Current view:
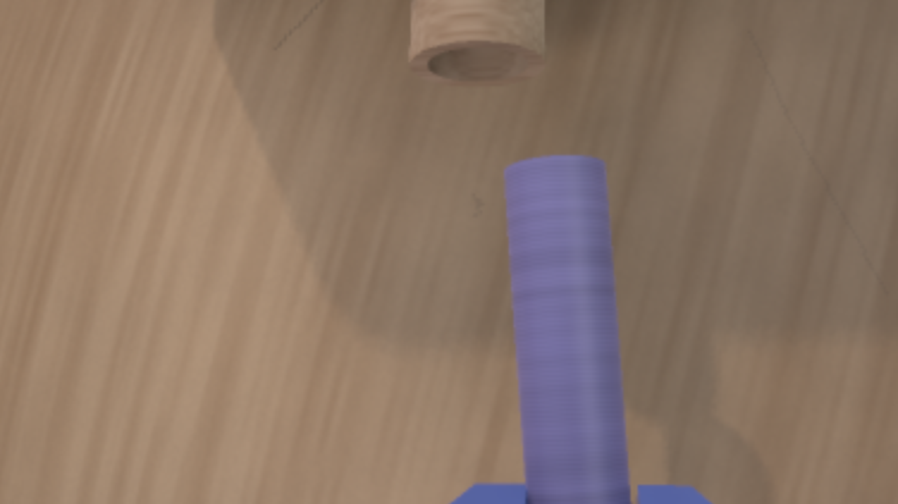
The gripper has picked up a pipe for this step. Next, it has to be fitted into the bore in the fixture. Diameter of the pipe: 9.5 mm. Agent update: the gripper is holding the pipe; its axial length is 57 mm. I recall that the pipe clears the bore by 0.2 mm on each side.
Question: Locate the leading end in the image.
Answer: [554, 168]

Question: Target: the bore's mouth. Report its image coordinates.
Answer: [477, 65]

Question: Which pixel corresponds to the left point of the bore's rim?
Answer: [427, 66]

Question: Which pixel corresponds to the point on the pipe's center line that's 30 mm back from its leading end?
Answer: [578, 492]

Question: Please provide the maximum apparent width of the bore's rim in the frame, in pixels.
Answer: 101 px

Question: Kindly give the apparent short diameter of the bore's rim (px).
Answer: 34 px

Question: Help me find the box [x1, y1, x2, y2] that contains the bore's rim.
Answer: [427, 47, 528, 81]

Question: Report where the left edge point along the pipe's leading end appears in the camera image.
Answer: [504, 171]

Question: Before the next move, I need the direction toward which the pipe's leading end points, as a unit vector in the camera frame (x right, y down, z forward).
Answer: [-0.07, -1.00, 0.07]

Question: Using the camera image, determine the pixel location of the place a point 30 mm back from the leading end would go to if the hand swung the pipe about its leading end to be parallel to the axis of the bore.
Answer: [561, 493]

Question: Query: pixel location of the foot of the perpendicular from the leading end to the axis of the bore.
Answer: [477, 173]

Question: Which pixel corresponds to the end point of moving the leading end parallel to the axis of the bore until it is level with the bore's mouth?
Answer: [552, 58]

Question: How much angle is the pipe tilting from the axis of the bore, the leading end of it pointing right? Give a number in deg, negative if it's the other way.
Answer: -3

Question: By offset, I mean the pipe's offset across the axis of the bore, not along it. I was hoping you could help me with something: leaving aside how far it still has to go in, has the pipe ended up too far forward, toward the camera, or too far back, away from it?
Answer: forward

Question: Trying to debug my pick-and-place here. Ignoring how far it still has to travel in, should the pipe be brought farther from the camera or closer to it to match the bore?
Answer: Farther
